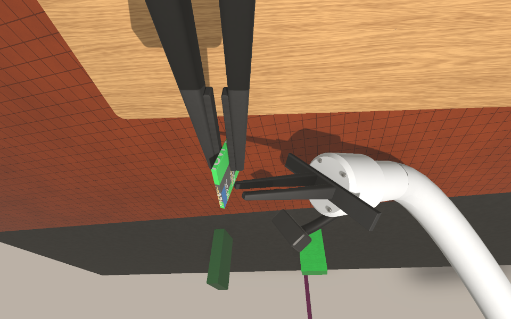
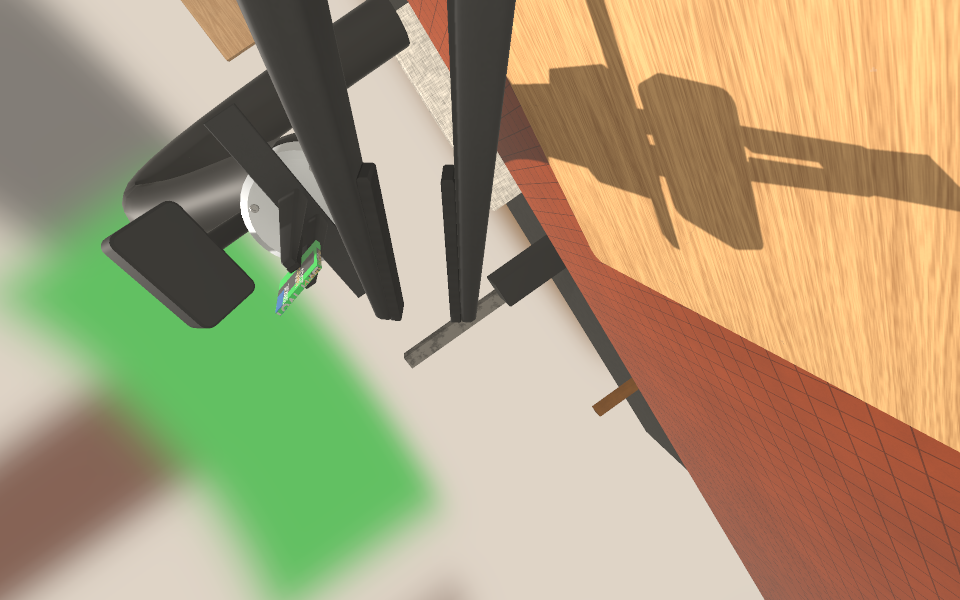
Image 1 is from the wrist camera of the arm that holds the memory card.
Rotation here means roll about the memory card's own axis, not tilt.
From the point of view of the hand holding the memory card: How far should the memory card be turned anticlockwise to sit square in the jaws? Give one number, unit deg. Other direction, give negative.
14
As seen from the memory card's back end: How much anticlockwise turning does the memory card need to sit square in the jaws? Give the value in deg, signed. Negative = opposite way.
14
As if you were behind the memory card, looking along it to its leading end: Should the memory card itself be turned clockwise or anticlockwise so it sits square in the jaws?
anticlockwise
